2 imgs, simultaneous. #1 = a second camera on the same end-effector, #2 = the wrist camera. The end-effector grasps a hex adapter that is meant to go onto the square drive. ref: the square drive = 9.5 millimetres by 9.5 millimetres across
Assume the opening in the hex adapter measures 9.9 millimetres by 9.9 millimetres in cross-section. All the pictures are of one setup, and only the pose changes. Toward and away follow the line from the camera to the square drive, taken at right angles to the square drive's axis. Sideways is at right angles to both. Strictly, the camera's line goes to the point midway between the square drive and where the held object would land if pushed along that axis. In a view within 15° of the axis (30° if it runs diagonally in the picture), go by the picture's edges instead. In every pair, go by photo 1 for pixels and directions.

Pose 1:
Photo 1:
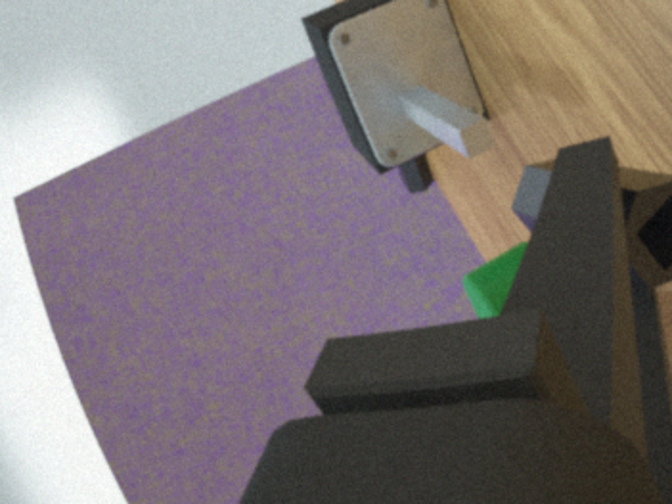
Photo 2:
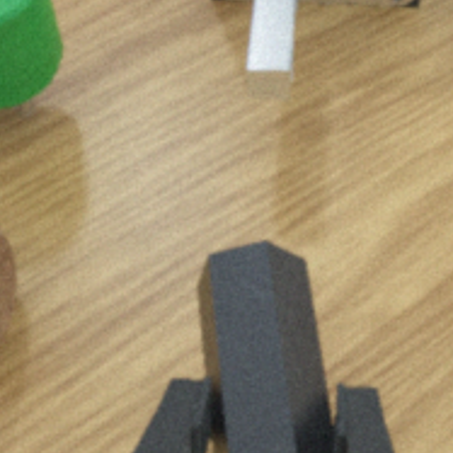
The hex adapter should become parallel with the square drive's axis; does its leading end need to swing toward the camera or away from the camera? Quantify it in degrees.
toward, 8°
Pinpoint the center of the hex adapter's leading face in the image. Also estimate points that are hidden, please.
[550, 198]

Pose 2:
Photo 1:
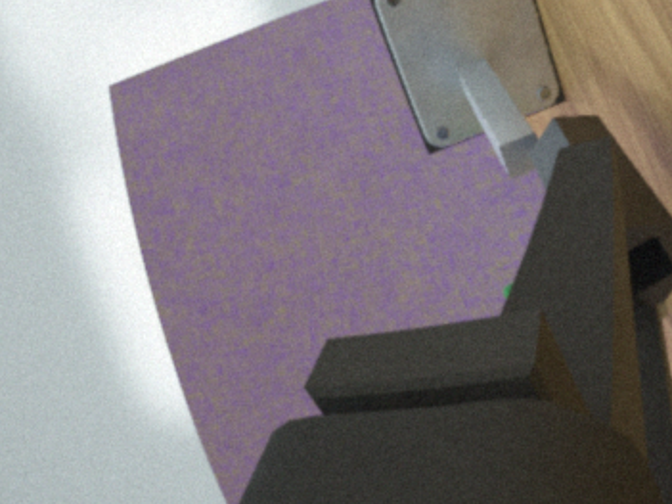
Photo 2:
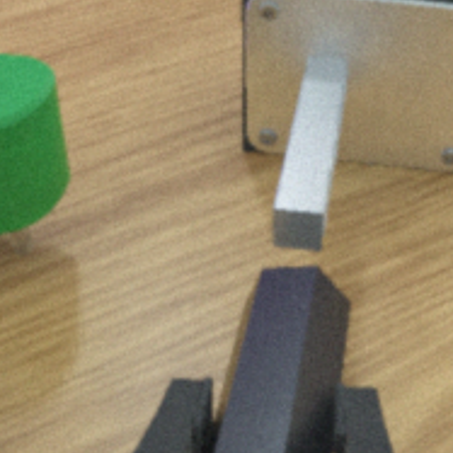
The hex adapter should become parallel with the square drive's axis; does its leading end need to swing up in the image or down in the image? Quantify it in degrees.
down, 1°
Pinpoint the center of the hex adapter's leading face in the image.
[572, 150]

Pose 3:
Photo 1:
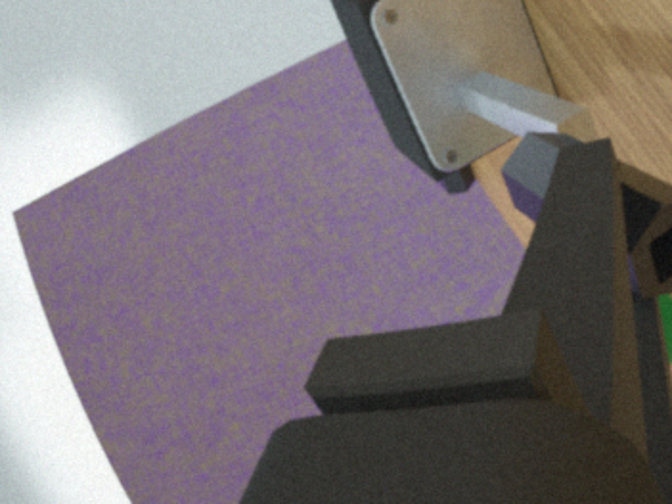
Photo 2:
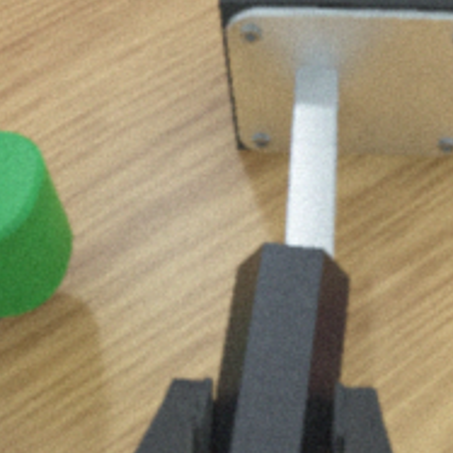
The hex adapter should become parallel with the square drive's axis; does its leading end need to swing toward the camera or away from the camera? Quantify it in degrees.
away, 3°
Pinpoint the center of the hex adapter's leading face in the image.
[539, 169]

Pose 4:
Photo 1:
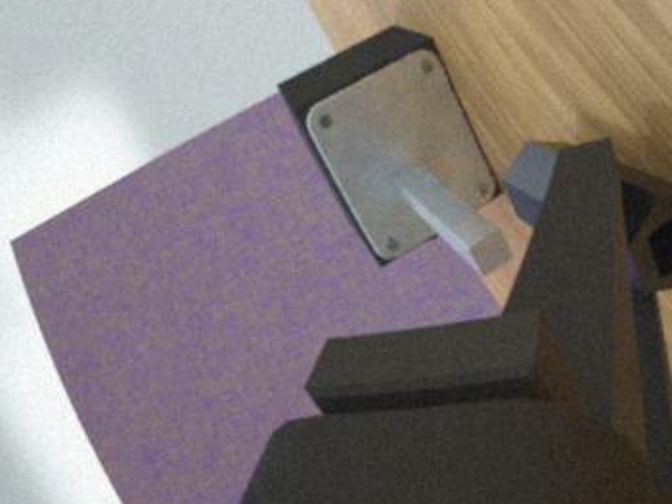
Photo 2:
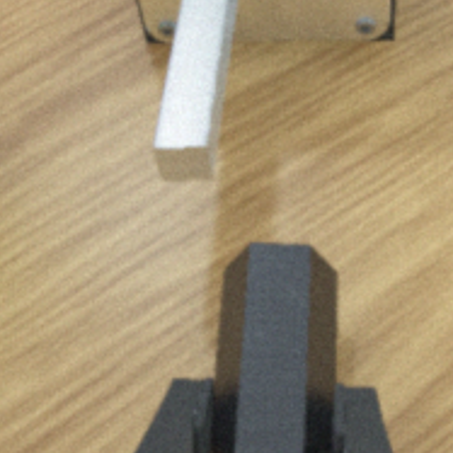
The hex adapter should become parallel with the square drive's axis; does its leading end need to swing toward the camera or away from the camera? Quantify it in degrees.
0°
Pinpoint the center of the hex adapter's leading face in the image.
[540, 179]

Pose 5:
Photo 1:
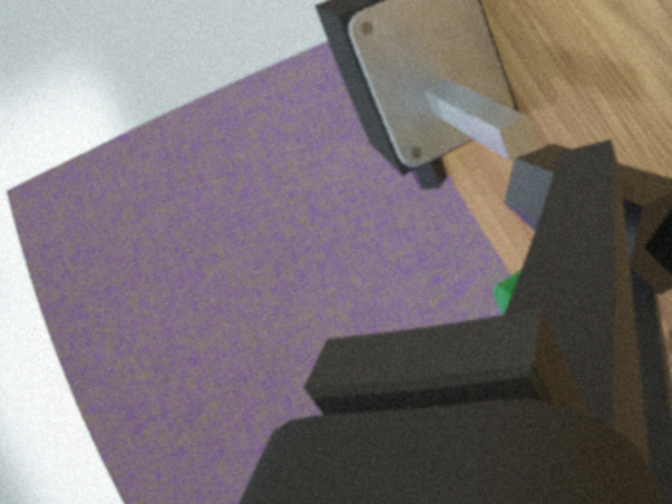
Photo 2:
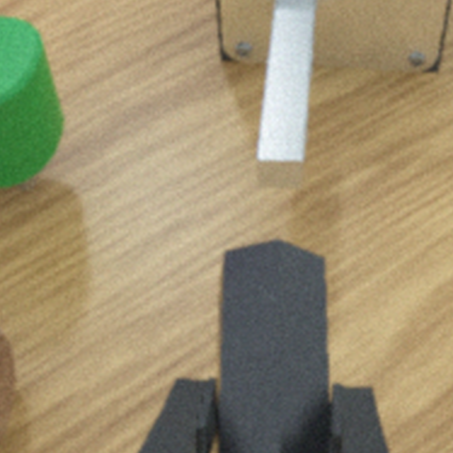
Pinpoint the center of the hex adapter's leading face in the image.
[542, 186]

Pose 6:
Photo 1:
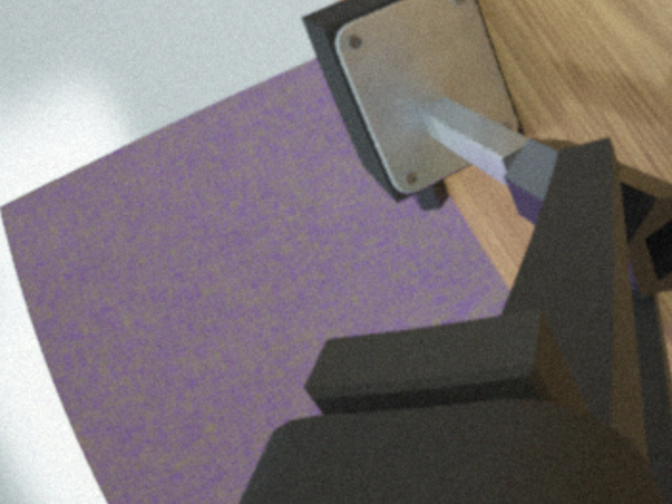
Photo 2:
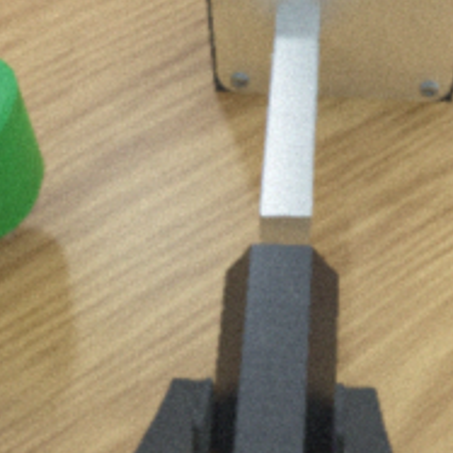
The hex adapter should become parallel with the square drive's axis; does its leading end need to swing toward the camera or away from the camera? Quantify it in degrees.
0°
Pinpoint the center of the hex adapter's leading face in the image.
[543, 176]
